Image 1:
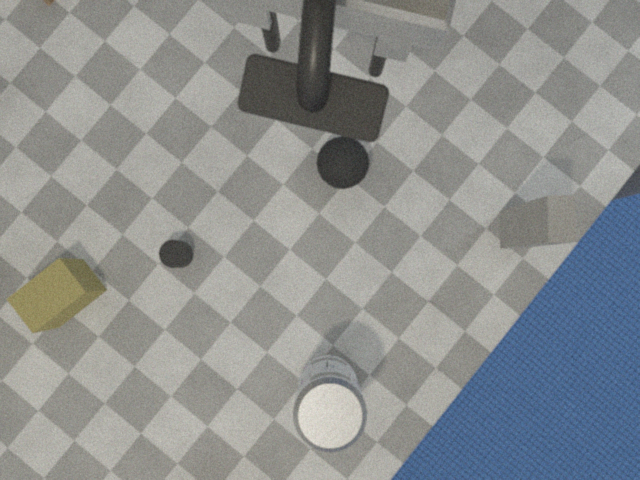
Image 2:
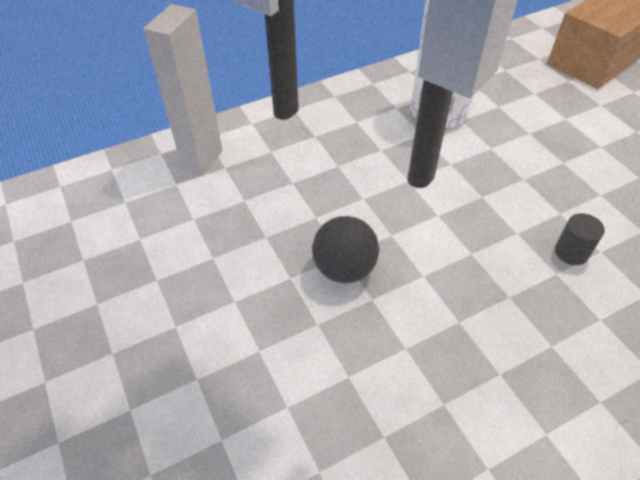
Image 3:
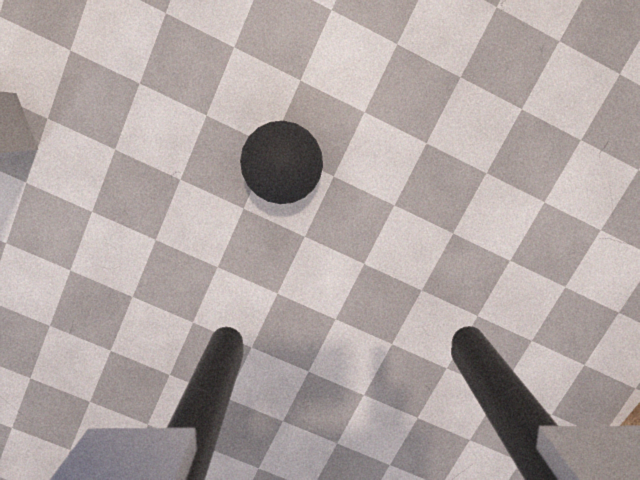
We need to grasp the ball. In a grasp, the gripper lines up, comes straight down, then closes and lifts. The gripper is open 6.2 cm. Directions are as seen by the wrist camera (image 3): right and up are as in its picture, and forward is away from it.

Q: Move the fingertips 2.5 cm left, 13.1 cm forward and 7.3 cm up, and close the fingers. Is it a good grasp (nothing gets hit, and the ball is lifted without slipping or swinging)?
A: Yes
